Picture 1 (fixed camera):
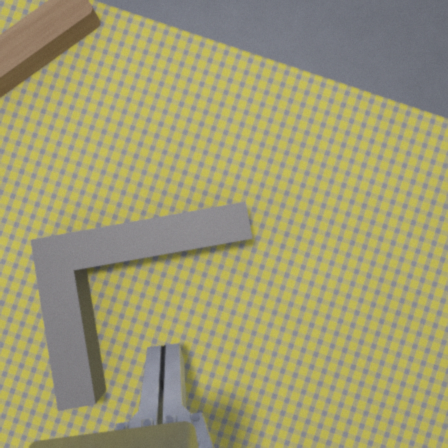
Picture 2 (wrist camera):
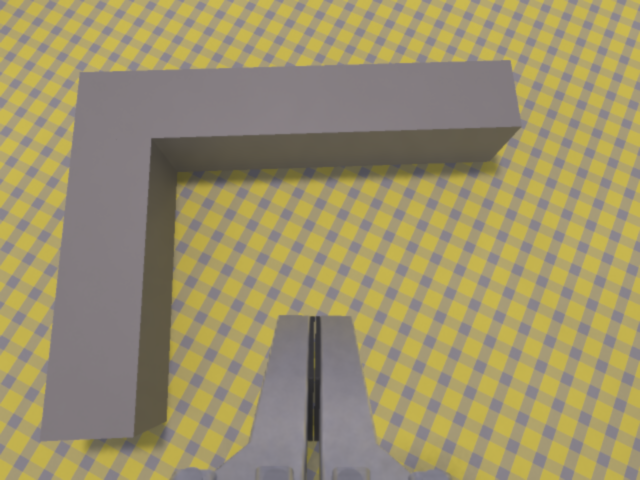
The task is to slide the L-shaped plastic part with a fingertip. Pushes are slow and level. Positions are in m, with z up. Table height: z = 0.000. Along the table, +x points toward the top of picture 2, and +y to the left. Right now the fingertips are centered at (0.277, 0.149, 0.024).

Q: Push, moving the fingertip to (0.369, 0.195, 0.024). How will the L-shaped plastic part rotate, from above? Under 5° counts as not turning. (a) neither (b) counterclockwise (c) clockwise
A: a

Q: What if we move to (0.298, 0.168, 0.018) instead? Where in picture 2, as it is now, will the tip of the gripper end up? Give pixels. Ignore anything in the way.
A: (257, 279)

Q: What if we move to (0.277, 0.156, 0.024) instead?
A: (289, 344)
